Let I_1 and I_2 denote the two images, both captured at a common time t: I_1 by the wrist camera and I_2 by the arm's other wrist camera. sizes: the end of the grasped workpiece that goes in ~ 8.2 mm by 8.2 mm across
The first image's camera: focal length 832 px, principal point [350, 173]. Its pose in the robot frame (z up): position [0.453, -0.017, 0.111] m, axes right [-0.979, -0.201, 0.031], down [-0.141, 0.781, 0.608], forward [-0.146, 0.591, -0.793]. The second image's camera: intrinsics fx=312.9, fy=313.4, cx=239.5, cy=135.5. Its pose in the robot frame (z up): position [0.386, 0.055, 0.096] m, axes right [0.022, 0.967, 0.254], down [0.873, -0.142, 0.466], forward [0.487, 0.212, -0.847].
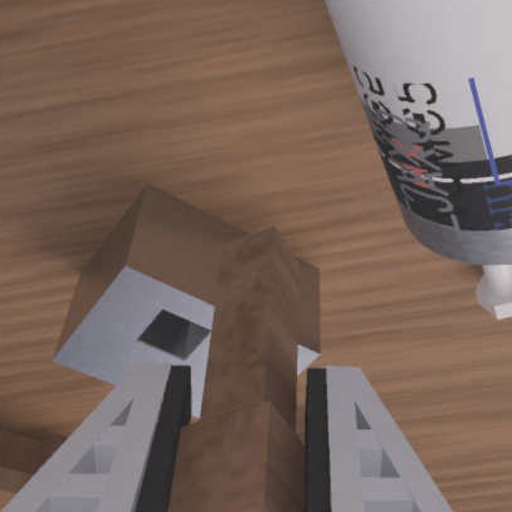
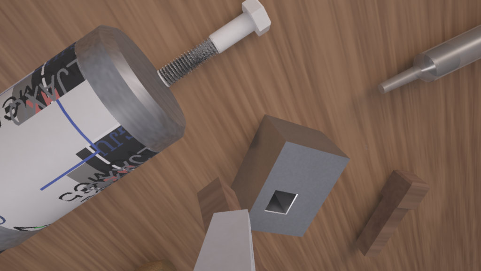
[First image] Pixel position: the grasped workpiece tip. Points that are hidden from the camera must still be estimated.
[262, 253]
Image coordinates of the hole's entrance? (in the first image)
[173, 335]
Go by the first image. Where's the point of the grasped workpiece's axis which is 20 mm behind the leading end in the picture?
[253, 362]
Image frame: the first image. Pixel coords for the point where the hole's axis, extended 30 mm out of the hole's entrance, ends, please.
[141, 509]
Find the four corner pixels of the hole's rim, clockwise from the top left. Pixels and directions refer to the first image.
[162, 310], [210, 331], [183, 359], [137, 340]
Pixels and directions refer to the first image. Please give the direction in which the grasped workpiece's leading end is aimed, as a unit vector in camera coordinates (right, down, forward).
[-0.03, -0.61, 0.79]
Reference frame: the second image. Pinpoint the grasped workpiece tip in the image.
[215, 192]
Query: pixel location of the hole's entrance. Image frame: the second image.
[281, 202]
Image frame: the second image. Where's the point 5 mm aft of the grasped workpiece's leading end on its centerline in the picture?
[219, 202]
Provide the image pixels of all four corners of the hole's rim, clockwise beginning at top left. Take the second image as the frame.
[275, 190], [297, 194], [286, 214], [265, 210]
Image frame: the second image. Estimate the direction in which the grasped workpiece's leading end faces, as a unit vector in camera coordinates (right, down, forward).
[-0.25, -0.47, 0.85]
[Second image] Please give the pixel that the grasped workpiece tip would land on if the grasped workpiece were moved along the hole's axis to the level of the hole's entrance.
[214, 187]
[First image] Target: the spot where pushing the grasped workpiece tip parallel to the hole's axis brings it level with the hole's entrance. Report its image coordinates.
[262, 243]
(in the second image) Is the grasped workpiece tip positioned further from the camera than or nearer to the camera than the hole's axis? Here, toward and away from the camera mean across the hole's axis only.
nearer
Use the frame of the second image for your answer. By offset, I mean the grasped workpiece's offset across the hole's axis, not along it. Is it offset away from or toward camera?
Toward
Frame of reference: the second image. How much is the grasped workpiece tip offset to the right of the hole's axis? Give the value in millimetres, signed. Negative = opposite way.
-17.6
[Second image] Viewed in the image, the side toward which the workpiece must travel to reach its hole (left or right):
Right
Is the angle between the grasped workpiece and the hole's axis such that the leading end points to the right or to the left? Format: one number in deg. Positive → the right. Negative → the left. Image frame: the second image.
0.0
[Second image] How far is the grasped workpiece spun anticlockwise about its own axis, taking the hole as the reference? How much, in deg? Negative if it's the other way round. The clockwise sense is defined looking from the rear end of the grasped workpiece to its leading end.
-30.7
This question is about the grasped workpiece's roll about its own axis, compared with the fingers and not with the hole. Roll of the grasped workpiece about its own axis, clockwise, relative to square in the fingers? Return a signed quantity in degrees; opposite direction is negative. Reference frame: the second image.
-27.0
